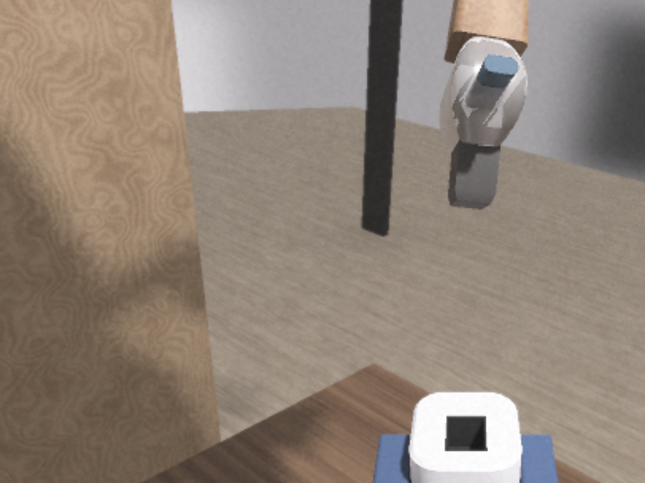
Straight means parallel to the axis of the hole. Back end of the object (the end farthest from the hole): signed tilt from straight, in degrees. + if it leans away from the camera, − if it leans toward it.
22.6°
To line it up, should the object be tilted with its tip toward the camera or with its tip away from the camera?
Tilt it 22.6° with its tip away from the camera.
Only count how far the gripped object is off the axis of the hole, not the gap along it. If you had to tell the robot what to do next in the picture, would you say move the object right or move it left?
I'd say move it left.
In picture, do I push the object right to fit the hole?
No
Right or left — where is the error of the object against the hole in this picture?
Right
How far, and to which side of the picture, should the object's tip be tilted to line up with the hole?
5.3° to the right
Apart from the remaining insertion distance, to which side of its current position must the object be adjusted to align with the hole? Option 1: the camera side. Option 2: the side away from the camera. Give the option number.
2
